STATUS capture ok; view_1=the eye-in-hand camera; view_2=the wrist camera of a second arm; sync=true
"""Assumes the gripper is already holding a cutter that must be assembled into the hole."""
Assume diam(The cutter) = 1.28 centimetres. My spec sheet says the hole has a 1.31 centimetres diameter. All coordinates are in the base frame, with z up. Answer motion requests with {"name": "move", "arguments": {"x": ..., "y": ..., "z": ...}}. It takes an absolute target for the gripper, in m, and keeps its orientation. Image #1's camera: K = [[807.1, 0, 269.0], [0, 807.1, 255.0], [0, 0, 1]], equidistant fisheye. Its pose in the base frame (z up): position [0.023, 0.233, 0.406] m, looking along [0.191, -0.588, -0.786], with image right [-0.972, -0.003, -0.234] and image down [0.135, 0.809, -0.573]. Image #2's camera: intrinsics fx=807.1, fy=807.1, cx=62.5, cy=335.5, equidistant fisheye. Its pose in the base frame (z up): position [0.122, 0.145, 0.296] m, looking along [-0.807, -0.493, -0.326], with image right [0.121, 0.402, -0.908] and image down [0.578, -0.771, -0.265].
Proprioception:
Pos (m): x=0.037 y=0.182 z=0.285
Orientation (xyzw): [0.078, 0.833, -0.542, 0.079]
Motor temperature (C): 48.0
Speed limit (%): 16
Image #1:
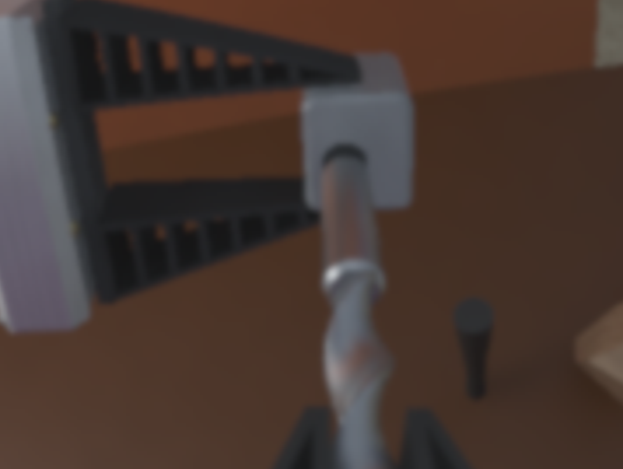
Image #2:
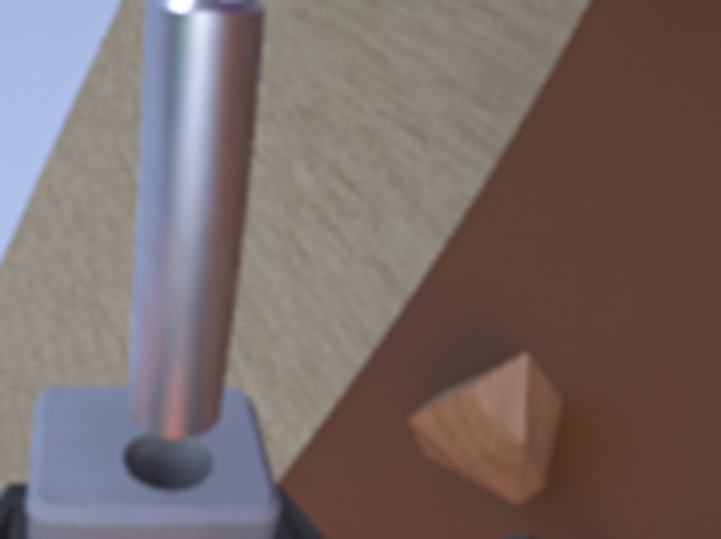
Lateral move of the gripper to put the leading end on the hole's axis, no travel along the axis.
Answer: {"name": "move", "arguments": {"x": 0.037, "y": 0.182, "z": 0.285}}
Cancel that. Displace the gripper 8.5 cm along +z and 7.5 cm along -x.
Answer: {"name": "move", "arguments": {"x": -0.038, "y": 0.182, "z": 0.370}}
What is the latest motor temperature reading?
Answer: 48.0 C
